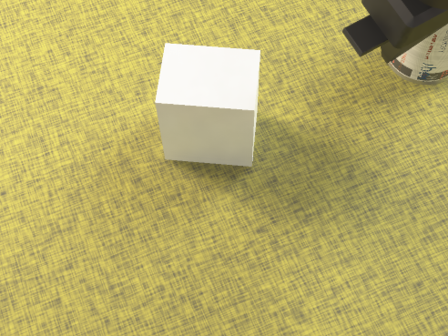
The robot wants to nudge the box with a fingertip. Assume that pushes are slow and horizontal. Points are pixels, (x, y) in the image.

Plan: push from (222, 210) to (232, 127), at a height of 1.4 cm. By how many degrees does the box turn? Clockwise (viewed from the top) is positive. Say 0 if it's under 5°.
-38
